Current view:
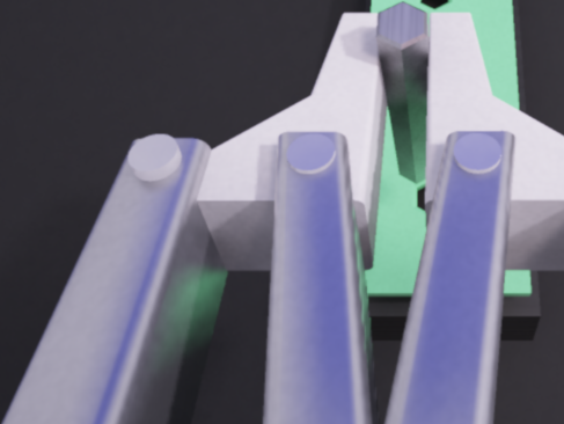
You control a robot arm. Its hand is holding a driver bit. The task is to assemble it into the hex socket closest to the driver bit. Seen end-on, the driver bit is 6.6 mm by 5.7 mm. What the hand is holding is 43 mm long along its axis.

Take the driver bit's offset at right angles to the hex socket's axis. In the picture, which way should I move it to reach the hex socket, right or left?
right
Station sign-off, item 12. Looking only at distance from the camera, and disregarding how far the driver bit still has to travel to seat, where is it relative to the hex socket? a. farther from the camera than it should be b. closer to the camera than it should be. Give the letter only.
b
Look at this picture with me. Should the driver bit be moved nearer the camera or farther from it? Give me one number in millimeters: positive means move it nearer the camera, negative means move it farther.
-1.1 mm
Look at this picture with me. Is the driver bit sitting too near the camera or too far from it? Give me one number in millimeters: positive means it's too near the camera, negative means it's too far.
+1.1 mm
